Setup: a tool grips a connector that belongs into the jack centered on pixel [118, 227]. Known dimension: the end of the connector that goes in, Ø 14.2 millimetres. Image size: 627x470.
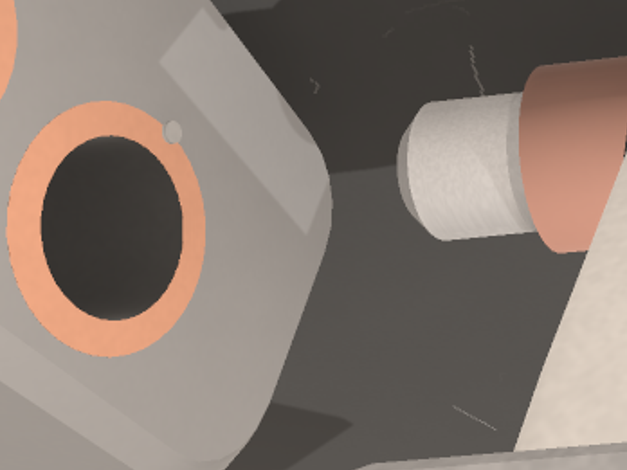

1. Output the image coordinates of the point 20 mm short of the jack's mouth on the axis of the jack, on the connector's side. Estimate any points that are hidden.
[356, 202]

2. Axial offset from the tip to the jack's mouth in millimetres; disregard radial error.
15 mm

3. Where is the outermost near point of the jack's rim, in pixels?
[40, 236]

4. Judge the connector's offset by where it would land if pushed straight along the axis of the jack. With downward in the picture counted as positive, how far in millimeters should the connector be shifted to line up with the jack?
+2 mm

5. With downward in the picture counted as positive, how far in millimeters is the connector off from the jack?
-2 mm

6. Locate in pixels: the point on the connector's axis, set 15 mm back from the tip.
[564, 158]

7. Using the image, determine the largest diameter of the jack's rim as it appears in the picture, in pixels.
184 px

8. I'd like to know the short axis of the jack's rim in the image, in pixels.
142 px

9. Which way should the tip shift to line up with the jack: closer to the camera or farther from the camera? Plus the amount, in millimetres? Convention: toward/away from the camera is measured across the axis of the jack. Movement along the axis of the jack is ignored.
closer, 23 mm

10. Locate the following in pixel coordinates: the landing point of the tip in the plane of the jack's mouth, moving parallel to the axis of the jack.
[285, 187]

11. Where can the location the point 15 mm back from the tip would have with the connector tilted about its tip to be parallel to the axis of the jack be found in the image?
[564, 158]

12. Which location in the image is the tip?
[421, 173]

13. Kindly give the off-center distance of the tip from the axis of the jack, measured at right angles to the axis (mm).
23 mm
